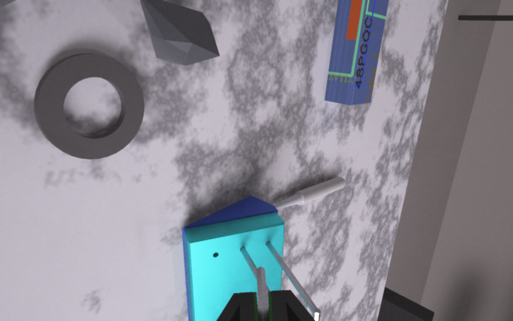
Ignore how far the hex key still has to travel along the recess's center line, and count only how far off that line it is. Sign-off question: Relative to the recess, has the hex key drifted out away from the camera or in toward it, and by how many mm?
In toward the camera, 36.8 mm
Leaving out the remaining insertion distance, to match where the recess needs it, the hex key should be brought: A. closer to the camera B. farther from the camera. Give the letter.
B
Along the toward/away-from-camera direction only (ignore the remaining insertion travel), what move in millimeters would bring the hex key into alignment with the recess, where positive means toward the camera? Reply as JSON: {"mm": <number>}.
{"mm": -36.8}
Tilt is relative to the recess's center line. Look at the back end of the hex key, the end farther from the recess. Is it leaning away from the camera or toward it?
Toward it
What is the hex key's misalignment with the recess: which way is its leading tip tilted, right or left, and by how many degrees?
Right, 11 degrees
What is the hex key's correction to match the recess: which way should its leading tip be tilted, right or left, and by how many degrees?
Left, 11 degrees
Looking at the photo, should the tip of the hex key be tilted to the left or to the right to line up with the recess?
To the left.
